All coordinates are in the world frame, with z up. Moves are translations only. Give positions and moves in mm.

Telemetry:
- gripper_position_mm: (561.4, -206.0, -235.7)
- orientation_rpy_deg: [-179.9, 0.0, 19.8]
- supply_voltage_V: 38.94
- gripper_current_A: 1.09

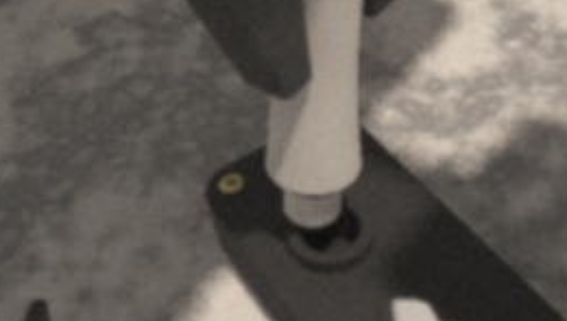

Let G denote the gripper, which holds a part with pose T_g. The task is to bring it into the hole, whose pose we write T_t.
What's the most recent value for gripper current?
1.09 A

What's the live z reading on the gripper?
-235.7
